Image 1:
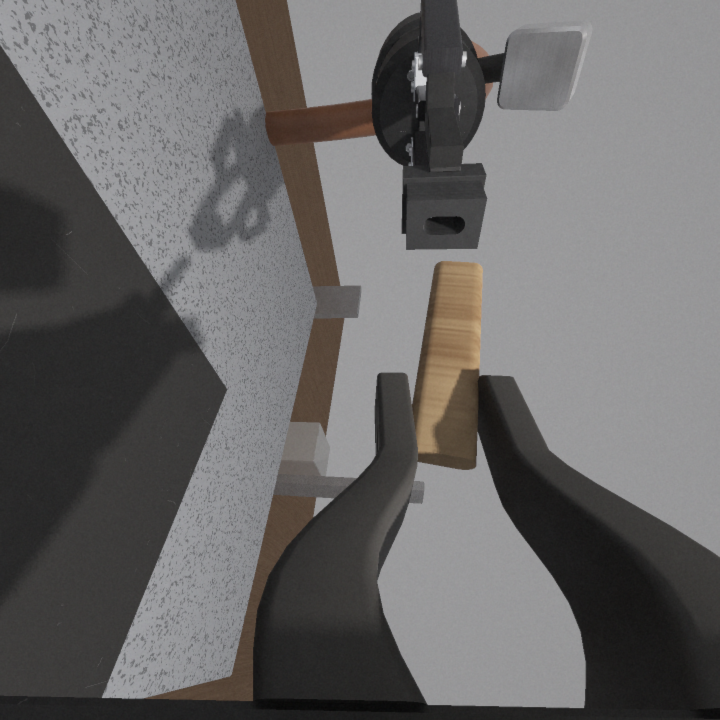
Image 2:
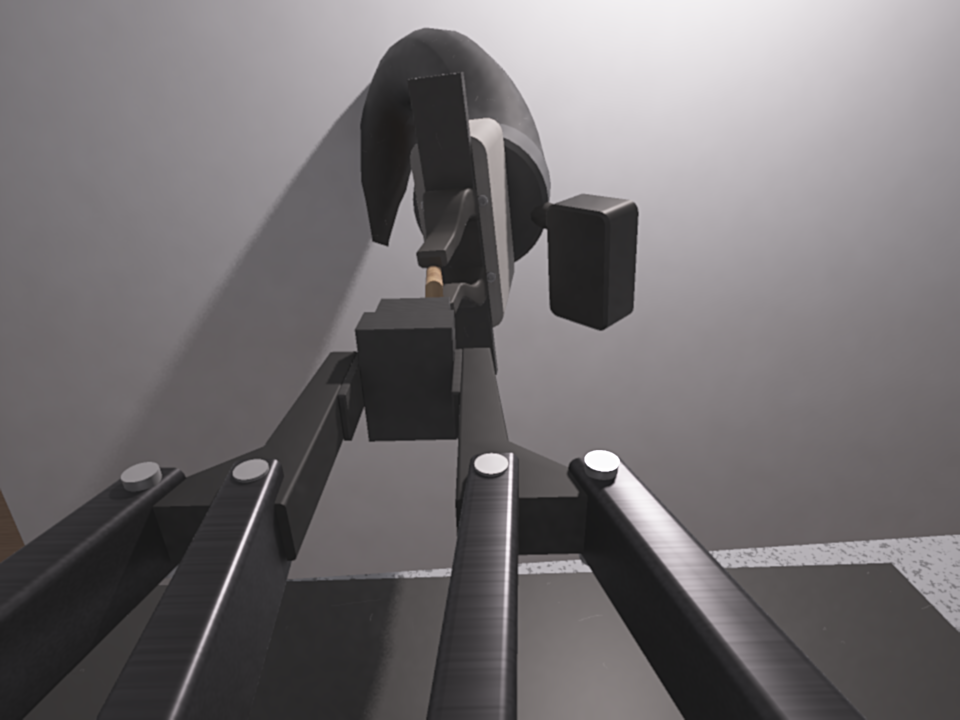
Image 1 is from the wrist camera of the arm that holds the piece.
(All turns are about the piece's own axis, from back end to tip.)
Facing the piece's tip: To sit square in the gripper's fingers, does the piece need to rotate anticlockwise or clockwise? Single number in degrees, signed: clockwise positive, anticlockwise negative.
-7
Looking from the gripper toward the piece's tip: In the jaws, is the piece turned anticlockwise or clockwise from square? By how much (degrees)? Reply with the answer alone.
anticlockwise, 7°
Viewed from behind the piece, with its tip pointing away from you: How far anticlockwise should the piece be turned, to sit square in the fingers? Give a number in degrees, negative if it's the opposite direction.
-7
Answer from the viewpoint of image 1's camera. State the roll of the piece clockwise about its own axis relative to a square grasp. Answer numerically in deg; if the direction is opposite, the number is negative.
-7
